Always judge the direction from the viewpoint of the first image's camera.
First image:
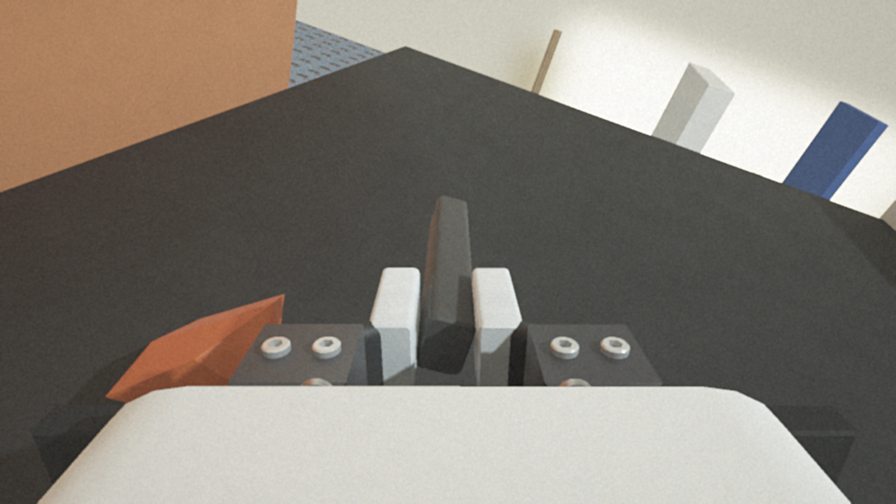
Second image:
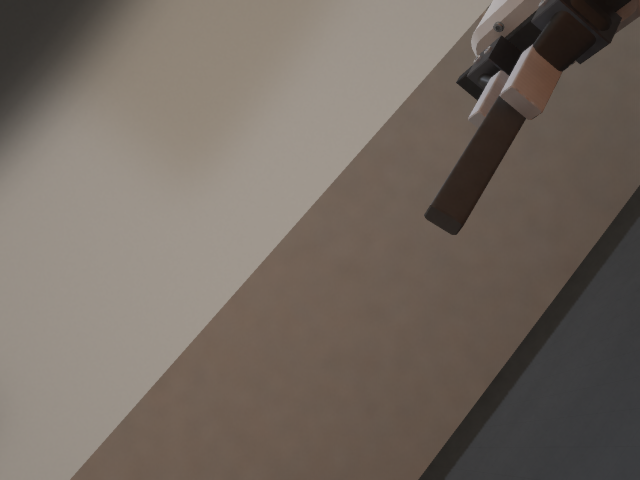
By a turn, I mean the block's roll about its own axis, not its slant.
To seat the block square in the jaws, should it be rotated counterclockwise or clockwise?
counterclockwise

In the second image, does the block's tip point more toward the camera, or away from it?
toward
